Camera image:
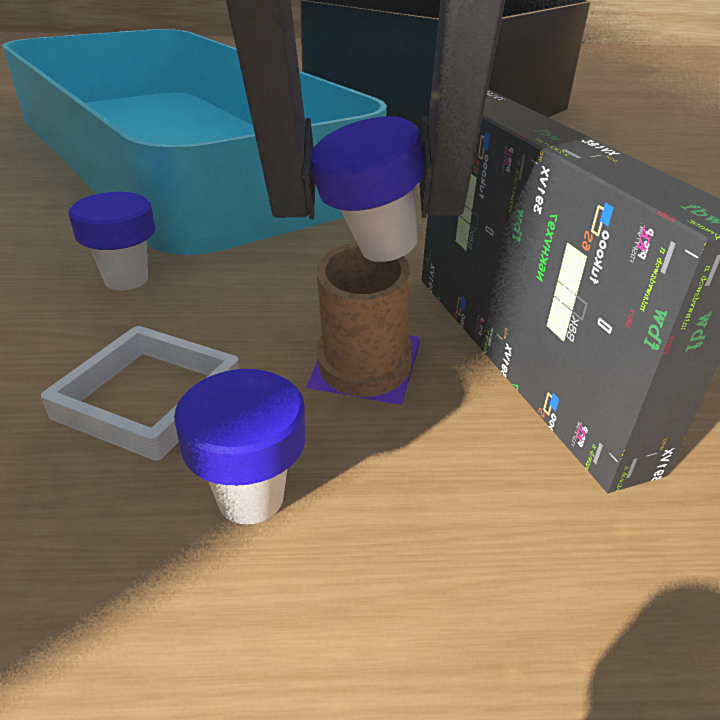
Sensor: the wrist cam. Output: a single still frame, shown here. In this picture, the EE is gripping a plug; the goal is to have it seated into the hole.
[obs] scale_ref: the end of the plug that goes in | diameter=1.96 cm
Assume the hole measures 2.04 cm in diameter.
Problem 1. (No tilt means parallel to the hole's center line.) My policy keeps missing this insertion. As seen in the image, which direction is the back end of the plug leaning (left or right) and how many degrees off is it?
Left, 13.9 degrees

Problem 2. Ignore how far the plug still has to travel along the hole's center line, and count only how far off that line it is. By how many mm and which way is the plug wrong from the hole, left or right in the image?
7.1 mm right

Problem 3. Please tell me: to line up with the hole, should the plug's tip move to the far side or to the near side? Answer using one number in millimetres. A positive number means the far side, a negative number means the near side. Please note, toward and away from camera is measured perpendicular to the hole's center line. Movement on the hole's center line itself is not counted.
-6.9

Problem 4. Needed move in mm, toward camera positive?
6.9 mm

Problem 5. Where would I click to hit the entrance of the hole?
(363, 269)

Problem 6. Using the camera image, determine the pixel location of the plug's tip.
(389, 244)

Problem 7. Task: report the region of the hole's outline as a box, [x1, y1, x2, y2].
[325, 246, 401, 293]

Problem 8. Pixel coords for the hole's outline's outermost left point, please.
(325, 269)

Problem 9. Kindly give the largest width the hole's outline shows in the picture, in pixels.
76

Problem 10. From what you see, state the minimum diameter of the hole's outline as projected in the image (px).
47

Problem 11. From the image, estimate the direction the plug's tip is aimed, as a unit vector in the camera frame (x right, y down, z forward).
[0.26, 0.70, 0.66]

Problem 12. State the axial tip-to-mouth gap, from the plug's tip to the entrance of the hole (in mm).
3.2

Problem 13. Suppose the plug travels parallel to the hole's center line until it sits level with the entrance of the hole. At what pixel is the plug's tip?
(389, 253)

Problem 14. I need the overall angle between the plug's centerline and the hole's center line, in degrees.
14.1
